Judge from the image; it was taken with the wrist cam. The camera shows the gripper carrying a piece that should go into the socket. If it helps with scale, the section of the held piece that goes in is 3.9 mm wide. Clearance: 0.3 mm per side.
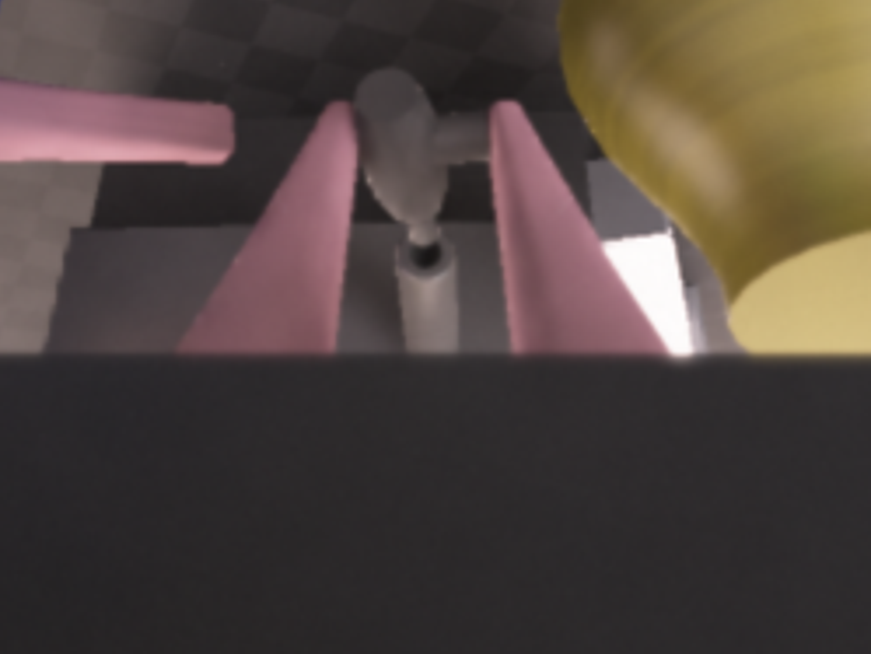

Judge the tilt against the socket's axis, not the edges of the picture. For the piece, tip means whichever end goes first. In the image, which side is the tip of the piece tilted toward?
Right
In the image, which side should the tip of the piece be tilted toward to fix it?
Left
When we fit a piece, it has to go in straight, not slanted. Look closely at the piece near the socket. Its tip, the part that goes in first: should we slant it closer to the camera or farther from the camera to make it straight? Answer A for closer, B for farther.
A
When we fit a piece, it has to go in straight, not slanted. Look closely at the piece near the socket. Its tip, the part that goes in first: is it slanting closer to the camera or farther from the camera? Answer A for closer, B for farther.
B
